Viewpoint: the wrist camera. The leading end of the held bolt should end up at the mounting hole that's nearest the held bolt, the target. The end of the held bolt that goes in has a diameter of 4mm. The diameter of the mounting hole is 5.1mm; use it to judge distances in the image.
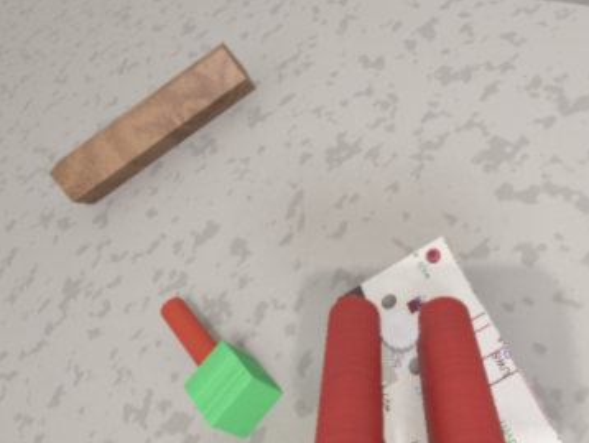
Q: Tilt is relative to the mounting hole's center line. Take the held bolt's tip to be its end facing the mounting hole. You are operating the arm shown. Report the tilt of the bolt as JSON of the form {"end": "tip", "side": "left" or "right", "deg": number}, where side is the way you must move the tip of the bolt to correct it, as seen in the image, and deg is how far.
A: {"end": "tip", "side": "right", "deg": 25}
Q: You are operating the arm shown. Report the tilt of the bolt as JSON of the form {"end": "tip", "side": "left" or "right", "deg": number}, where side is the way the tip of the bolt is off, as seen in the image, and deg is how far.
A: {"end": "tip", "side": "left", "deg": 25}
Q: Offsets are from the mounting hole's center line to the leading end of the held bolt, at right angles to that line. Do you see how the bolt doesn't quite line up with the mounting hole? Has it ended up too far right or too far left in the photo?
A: It's ended up too far left.
